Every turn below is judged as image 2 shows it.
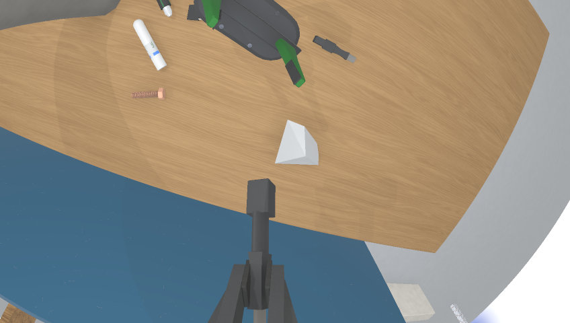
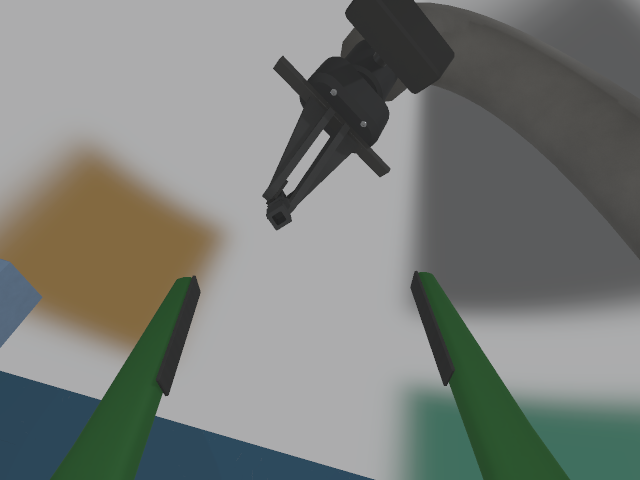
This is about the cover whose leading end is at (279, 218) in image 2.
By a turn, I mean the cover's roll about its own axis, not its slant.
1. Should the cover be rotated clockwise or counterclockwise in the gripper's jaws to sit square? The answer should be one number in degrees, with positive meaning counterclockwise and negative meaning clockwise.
16
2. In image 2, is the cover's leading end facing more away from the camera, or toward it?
Toward
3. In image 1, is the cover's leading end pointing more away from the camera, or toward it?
Away
